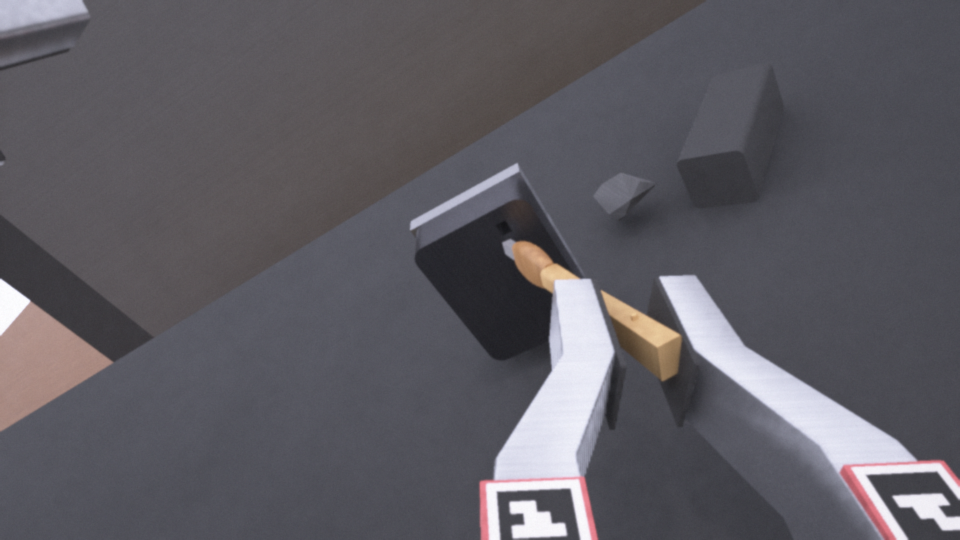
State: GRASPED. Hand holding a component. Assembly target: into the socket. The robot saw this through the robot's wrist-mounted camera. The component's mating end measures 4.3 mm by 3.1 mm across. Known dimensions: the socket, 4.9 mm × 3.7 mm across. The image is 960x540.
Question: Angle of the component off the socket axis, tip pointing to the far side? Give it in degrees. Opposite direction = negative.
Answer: 10
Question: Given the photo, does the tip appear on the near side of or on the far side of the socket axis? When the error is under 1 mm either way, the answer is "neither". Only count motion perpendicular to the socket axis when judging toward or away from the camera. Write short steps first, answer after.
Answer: Tip at (506, 245), socket at (504, 228)
Gap along the axis ≈ 0.9 mm
Pushed straight in, it lands at (506, 244)
Its miss has a component of 16.1 px to the far side
Scale that way ≈ 2.53 px/mm
Offset = 16.1 / 2.53 = 6.4 mm
Final answer: Far side
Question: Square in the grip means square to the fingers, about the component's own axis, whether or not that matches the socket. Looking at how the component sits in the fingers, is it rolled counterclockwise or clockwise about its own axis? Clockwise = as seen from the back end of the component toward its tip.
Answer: Counterclockwise
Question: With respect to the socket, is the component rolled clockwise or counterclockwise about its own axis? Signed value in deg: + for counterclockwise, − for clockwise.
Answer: -18
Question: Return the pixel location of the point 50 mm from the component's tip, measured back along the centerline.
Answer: (591, 303)
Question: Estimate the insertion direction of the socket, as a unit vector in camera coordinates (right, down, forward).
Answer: [-0.04, -0.58, 0.81]
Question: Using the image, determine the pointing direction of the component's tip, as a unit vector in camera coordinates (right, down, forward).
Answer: [-0.41, -0.34, 0.85]
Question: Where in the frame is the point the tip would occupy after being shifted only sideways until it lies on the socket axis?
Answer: (504, 229)
